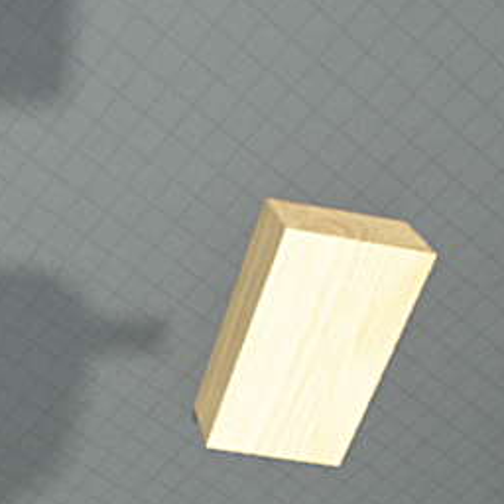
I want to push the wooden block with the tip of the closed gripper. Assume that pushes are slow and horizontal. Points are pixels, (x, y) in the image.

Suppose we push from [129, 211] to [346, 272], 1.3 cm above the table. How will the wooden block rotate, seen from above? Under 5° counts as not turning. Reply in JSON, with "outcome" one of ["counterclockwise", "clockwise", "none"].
{"outcome": "clockwise"}
